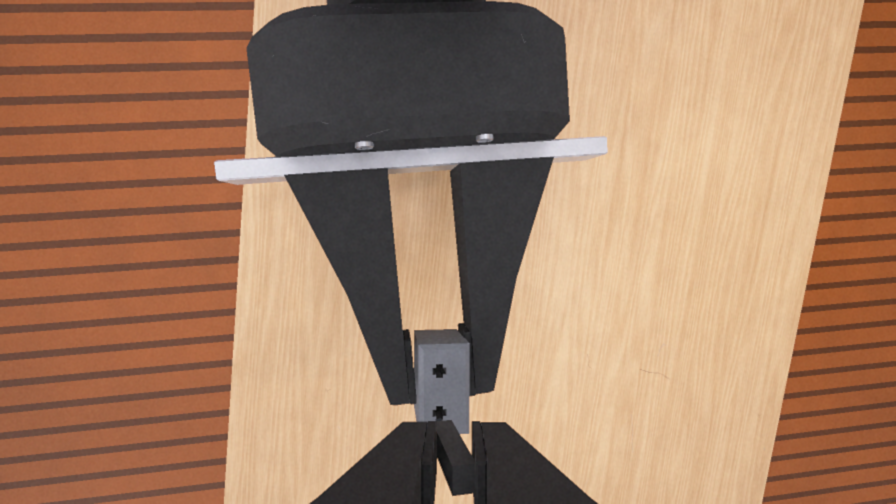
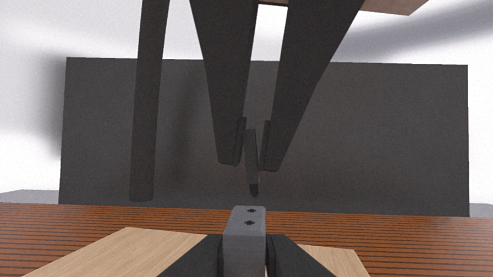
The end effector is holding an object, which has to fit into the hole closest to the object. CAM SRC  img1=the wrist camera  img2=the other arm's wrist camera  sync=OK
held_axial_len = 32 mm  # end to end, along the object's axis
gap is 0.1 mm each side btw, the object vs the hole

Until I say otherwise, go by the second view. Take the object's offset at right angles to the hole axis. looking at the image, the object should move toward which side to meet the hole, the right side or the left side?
the left side

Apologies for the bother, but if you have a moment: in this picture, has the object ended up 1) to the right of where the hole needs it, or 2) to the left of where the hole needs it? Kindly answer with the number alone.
1

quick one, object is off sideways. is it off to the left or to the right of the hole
to the right

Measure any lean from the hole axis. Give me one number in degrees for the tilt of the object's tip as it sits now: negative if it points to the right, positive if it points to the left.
-5°

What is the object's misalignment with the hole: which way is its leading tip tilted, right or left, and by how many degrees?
Right, 5 degrees

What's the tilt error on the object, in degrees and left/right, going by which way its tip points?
5° right
